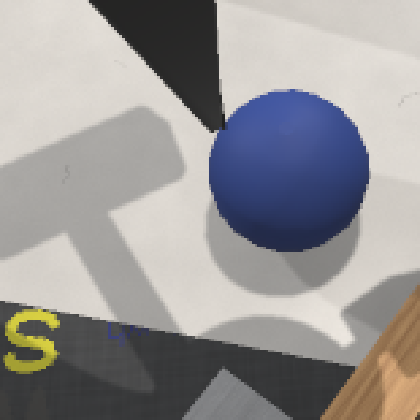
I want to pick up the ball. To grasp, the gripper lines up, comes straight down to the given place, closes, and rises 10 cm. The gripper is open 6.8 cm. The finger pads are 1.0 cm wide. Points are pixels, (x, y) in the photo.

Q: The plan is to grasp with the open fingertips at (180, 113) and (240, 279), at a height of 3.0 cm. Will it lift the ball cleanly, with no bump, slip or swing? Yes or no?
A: No
